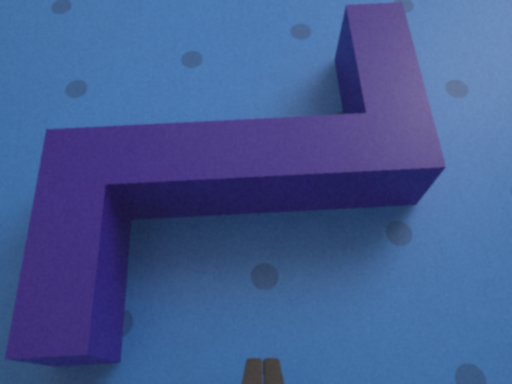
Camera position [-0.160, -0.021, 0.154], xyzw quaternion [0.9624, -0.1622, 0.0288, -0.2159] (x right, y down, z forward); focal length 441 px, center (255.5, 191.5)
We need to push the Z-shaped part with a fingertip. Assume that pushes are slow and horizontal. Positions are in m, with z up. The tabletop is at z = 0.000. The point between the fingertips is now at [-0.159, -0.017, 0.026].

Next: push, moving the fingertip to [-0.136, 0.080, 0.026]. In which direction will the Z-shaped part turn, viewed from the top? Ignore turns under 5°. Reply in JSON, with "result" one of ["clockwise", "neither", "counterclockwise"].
{"result": "neither"}
